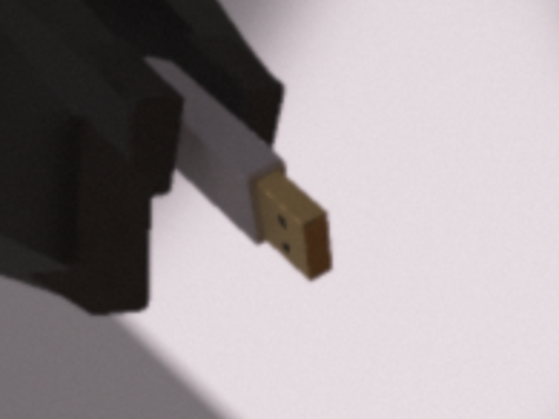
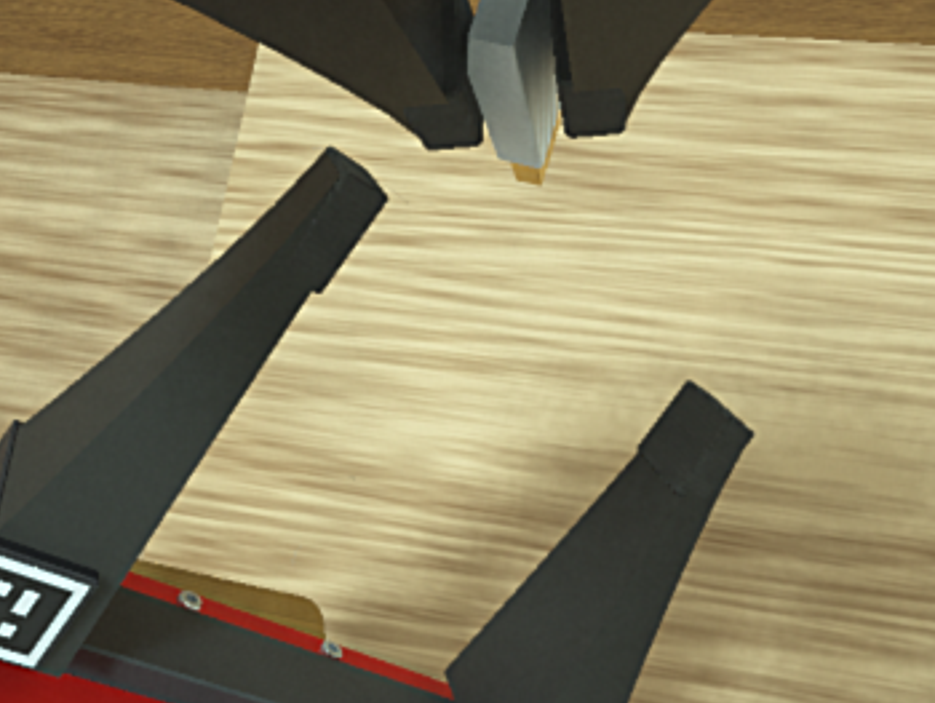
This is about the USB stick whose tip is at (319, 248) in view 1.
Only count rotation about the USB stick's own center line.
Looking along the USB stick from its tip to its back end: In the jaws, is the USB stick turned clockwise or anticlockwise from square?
anticlockwise
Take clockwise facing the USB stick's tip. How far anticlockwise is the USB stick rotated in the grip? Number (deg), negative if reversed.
19
